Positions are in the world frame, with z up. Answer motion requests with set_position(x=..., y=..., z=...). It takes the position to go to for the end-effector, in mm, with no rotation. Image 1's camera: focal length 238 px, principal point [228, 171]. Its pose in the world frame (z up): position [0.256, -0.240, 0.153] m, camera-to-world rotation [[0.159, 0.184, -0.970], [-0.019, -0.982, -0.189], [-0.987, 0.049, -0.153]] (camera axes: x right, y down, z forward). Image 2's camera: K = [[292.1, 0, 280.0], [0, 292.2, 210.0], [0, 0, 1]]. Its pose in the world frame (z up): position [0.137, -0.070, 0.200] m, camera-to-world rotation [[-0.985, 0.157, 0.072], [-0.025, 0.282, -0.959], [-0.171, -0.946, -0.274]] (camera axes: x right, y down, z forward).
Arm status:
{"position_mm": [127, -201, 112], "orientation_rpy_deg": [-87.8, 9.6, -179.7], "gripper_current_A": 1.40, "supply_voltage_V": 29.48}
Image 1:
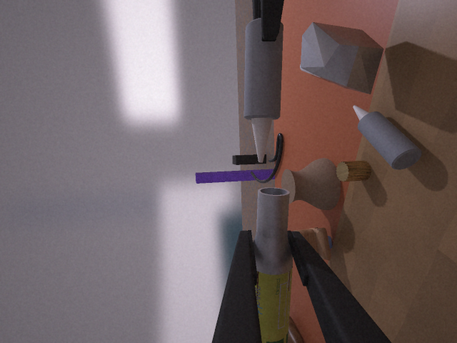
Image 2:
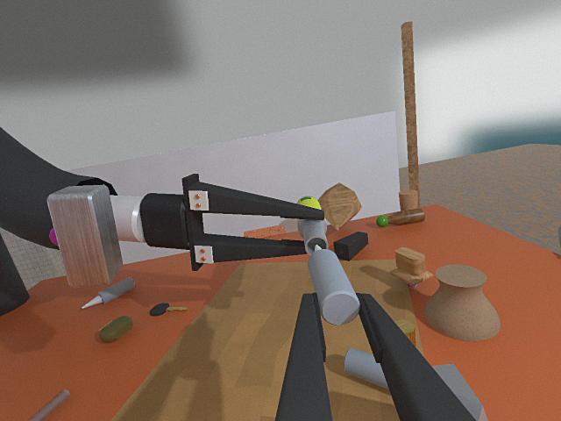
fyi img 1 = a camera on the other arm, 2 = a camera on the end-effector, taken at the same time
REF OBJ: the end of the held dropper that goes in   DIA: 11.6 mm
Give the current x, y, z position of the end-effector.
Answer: [127, -201, 112]
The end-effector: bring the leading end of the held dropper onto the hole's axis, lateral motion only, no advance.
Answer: set_position(x=126, y=-201, z=103)
